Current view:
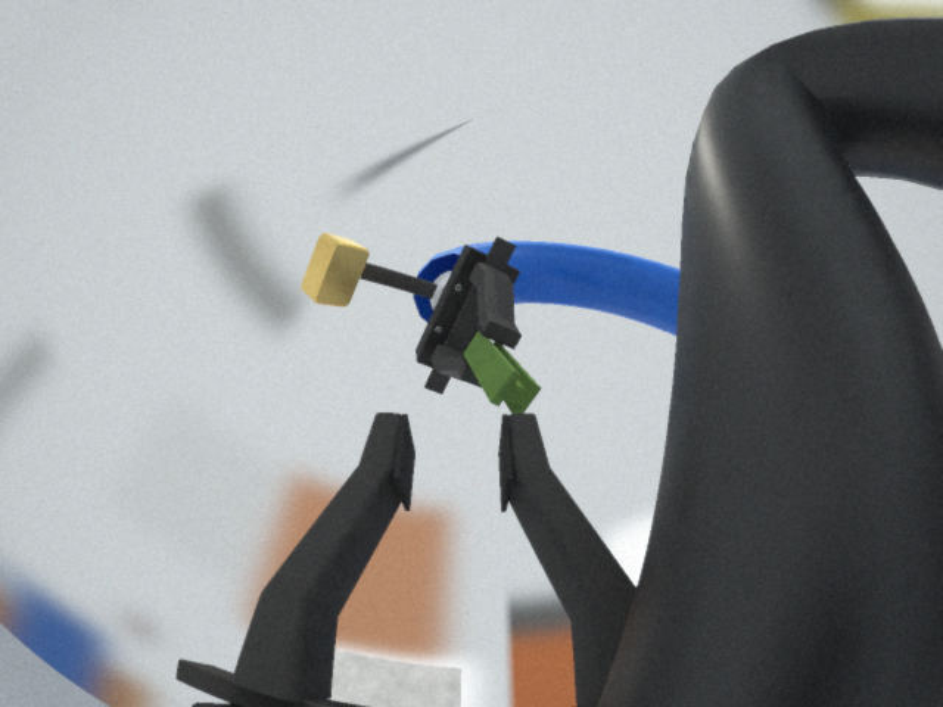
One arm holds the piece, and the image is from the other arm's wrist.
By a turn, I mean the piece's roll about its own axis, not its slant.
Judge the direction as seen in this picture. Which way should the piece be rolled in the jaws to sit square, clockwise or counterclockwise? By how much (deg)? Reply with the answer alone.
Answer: Counterclockwise, 8°
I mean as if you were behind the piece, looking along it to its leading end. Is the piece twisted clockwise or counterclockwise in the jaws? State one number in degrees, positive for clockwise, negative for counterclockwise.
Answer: -8
